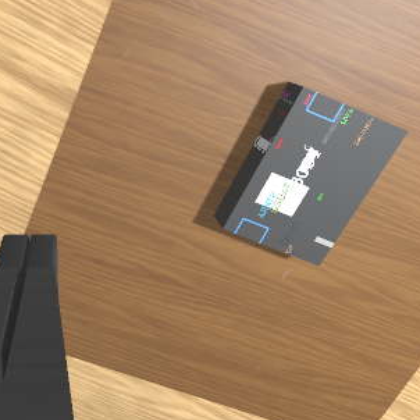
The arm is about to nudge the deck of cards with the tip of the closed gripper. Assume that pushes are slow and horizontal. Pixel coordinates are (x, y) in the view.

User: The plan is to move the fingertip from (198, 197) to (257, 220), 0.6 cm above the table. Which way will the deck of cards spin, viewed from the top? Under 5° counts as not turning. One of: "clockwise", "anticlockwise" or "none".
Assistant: anticlockwise

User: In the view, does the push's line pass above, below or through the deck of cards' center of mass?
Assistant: Below it

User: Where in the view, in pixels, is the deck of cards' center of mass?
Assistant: (304, 176)

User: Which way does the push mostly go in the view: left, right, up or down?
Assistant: right
